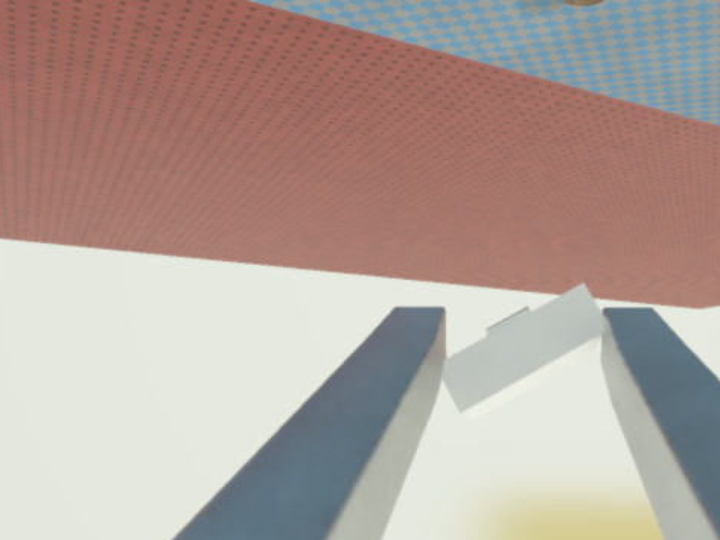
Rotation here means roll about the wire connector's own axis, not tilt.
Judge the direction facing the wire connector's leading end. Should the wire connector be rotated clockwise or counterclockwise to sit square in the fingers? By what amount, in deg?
counterclockwise, 29.6 degrees

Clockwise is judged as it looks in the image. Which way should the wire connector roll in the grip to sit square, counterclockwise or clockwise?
clockwise

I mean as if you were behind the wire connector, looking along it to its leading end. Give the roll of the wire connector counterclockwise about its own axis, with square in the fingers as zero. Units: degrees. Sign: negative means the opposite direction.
29.6

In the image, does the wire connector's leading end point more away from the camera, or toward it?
away
